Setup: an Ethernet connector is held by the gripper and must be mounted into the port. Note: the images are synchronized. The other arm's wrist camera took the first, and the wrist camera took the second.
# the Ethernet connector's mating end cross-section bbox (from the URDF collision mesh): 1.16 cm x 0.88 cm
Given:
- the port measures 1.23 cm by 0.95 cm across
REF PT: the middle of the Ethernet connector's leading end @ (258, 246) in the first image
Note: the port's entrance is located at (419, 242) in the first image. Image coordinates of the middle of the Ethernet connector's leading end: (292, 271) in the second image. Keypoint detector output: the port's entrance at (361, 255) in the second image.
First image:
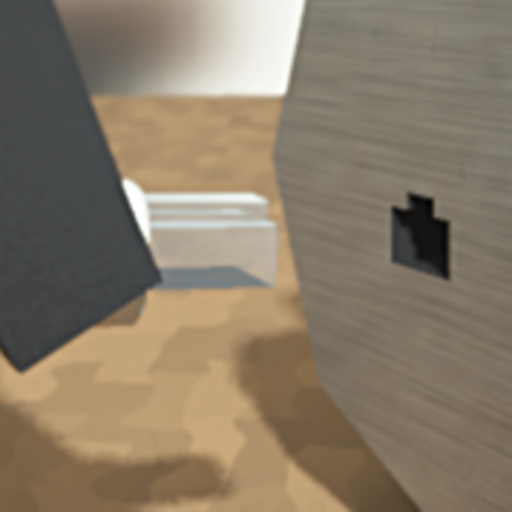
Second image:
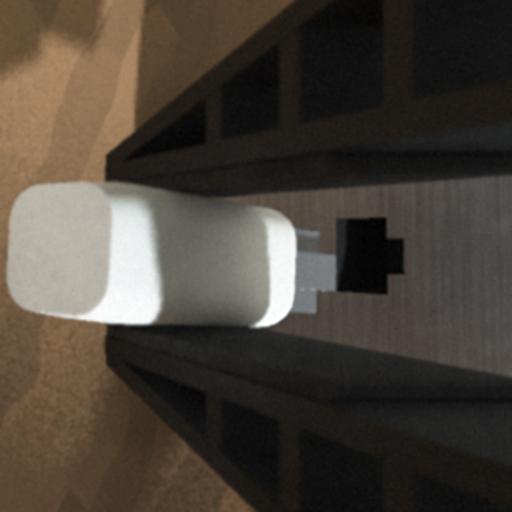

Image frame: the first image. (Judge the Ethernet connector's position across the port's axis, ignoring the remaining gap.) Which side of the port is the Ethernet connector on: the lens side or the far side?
the lens side
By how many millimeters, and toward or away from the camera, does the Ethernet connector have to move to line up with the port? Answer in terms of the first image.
2 mm away from the camera.
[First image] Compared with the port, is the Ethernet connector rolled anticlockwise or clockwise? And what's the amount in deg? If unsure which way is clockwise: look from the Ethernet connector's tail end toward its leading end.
0 degrees
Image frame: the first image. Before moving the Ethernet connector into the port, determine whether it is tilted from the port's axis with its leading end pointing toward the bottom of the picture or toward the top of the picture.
Down
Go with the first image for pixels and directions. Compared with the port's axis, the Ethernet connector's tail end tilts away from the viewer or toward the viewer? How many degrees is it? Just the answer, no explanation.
Away, 5 degrees
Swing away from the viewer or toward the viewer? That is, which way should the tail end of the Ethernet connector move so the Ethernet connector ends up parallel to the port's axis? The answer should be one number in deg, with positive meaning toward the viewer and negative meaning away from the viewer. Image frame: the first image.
5
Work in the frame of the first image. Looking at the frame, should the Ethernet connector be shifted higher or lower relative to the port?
Lower
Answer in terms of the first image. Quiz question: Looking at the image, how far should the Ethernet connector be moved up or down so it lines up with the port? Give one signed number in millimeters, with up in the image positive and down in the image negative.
-2 mm
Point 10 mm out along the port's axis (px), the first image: (349, 251)
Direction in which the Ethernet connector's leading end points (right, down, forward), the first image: [0.87, -0.04, 0.50]
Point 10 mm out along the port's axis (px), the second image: (325, 258)
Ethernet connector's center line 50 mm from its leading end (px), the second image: (67, 249)
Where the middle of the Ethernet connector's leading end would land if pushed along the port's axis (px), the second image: (378, 264)
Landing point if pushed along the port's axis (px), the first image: (426, 225)
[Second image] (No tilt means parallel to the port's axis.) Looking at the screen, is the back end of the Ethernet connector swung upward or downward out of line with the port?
upward
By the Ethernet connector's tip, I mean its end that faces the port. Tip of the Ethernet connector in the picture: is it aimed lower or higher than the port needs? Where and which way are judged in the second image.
lower
